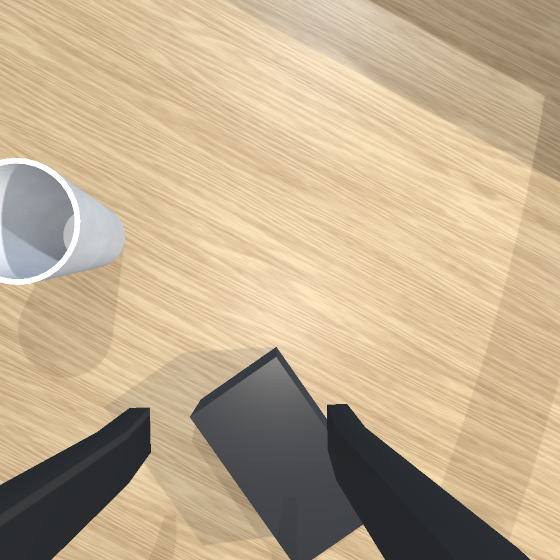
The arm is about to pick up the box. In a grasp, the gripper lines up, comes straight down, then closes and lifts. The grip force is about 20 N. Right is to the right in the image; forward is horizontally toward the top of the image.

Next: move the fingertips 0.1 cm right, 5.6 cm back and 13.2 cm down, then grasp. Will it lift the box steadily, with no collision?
No

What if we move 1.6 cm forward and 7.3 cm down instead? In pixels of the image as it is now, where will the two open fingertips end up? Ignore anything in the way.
[191, 351] and [311, 349]

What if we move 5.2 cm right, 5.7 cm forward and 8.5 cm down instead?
[282, 279] and [397, 277]

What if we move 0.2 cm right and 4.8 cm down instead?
[184, 393] and [320, 391]
